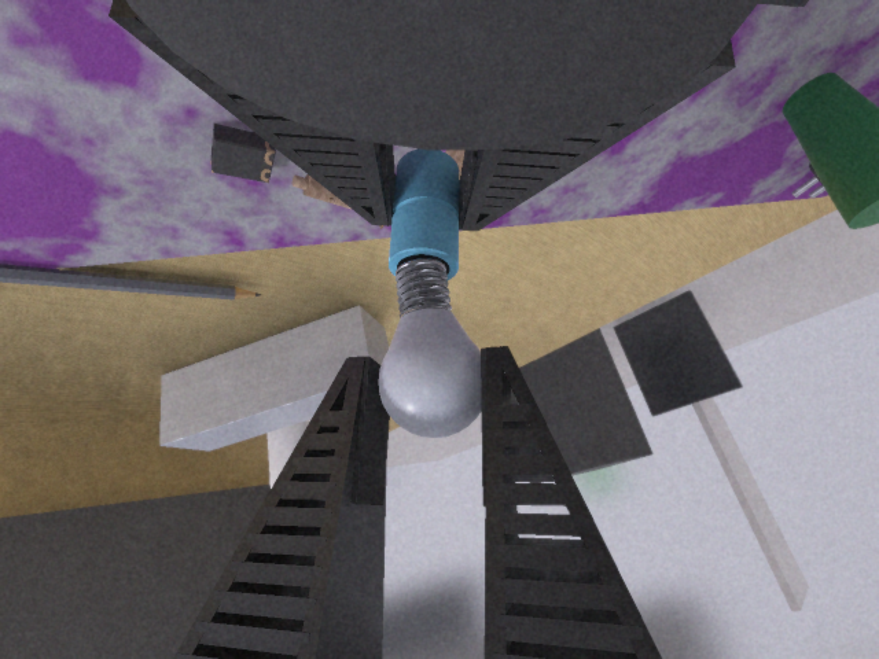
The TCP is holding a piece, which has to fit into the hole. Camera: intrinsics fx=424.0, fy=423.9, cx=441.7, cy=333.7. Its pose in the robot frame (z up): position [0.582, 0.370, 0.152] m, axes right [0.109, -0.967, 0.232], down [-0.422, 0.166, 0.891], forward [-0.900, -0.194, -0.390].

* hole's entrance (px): [423, 268]
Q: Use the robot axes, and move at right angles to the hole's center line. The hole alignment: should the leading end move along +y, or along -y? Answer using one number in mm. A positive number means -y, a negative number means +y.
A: 1
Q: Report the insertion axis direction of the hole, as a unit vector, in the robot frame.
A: [0.05, -0.25, -0.97]
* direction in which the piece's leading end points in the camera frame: [-0.13, -0.94, 0.31]
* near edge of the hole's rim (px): [424, 254]
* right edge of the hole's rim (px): [449, 270]
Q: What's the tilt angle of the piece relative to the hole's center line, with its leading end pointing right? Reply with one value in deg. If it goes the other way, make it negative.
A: -8.9
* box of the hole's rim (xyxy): [397, 254, 449, 282]
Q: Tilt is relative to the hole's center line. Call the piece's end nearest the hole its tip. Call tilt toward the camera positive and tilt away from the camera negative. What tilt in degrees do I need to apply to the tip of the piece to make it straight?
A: -3.5°
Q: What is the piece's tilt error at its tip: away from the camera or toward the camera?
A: The tip is off by 3.5° toward the camera.
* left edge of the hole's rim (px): [396, 267]
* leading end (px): [420, 270]
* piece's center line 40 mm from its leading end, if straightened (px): [413, 419]
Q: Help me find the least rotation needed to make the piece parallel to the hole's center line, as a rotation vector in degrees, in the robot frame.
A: [-9, 3, -1]
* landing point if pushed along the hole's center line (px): [420, 264]
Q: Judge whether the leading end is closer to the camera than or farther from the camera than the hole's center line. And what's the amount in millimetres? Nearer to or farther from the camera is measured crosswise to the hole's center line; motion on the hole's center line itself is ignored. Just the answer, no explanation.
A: closer, 2 mm
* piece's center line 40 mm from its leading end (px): [439, 420]
